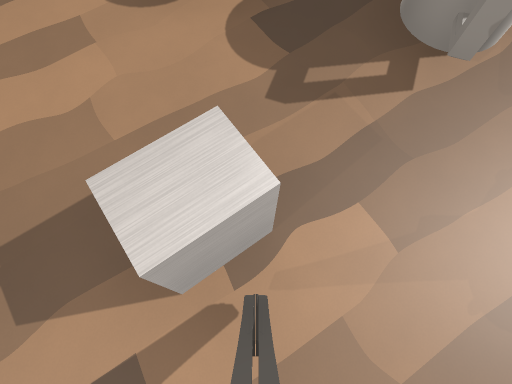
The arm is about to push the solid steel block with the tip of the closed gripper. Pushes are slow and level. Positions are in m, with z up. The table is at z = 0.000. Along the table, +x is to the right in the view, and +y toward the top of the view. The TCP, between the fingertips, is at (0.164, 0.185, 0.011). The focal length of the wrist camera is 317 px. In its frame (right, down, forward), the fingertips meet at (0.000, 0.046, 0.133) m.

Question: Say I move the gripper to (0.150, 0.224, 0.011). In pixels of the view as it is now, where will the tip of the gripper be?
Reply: (227, 213)

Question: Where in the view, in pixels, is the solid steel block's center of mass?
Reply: (197, 210)

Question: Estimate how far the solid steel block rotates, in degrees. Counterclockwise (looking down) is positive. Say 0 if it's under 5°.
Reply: 28
